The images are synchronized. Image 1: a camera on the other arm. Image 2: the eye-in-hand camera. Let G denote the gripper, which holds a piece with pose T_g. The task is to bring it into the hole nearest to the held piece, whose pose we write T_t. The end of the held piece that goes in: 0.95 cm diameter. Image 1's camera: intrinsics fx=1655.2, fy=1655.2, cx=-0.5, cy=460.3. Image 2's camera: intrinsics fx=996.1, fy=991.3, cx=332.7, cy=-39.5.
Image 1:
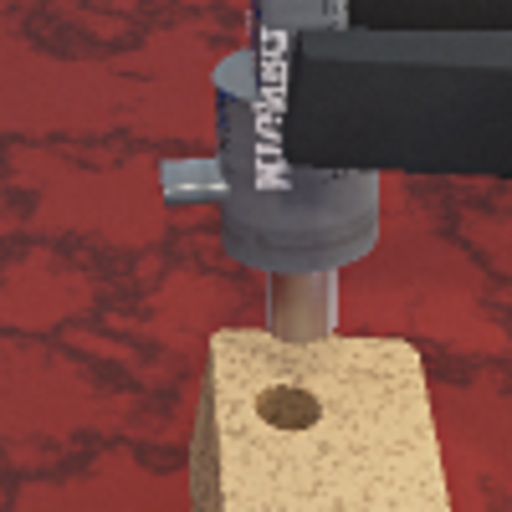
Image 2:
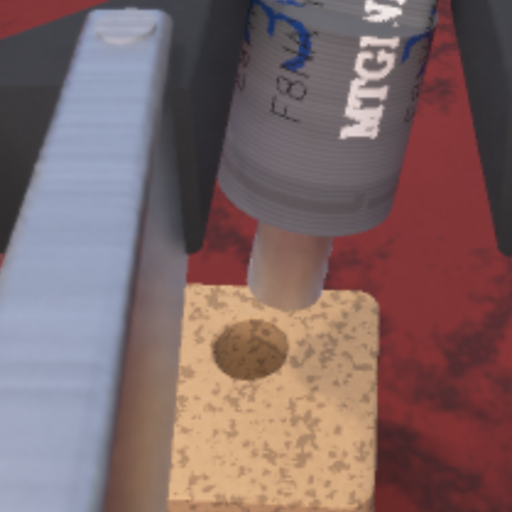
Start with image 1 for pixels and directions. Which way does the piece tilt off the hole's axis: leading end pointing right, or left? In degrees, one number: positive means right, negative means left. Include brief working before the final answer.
Leading end at [300, 328]
30 mm back along its center line: [297, 135]
If it were straight, that would be at [342, 156]
The difference has a component of 49.7 px left
At about 7.66 px/mm, that's 49.7 / 7.66 = 6.5 mm
Its top leans asin(6.5 / 30) = 13° that way, so its leading end points right
So: 13
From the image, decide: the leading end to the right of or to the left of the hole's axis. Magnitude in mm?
0.9 mm left
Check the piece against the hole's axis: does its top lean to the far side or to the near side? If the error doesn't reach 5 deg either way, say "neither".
far side
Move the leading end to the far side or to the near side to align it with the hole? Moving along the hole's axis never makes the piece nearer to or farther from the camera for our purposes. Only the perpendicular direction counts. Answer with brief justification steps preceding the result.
Image 1: leading end at [300, 328], hole at [287, 406]
Image 2: leading end at [283, 287], hole at [251, 346]
Let g be the gap along the axis, d the offset away from image 1's camera, and s the offset to the right in image 1
s ≈ -0.9 mm
In image 1 it looks 11.3 mm out along the axis: 0.73 g + 0.68 d = 11.3
In image 2 it looks 6.6 mm out along the axis: 0.66 g - 0.31 d - 0.68 s = 6.6
Solving: g = 11.2 mm, d = 4.6 mm
So: near side
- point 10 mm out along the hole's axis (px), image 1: [300, 355]
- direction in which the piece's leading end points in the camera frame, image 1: [0.12, 0.81, 0.57]
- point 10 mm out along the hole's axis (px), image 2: [247, 291]
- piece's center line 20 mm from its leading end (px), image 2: [313, 147]
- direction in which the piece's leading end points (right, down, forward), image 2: [-0.19, 0.93, 0.30]
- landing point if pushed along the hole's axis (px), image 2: [286, 350]
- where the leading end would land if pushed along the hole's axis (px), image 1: [286, 384]
